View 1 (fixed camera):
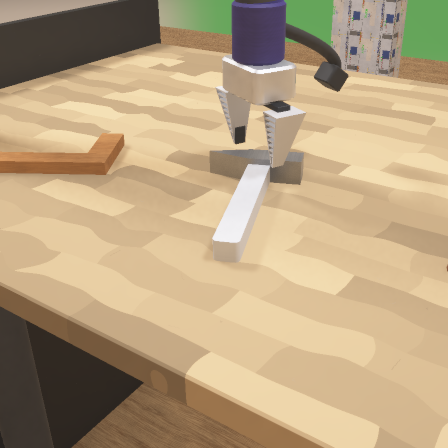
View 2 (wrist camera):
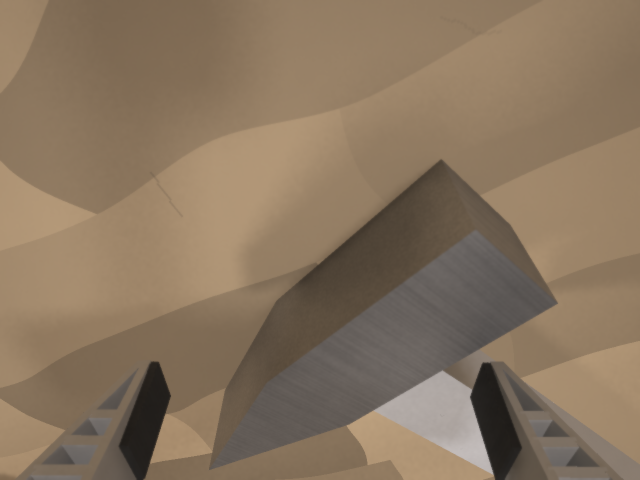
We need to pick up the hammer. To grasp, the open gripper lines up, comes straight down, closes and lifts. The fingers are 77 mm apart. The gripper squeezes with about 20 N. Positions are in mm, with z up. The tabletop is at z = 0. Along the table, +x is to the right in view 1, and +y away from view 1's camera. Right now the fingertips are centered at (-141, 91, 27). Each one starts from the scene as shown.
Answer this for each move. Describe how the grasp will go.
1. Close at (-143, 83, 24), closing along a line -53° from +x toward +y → It's held firmly, and lifts cleanly.
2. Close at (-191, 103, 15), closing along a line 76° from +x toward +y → It swings in the fingers, since they grip too far from its center of mass.
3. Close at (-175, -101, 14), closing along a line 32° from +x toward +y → A finger catches its edge, and pushes it aside.
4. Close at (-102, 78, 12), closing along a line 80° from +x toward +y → It's held firmly, and lifts cleanly.
